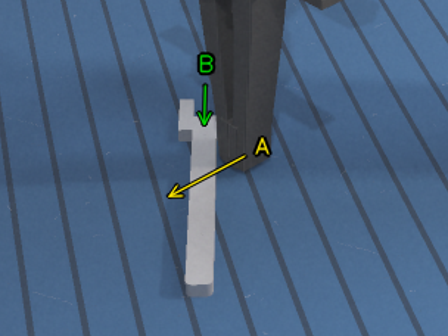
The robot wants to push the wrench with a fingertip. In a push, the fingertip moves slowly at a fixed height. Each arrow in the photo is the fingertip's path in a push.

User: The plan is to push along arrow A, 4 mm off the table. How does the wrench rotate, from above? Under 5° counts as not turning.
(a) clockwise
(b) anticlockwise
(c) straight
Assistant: b
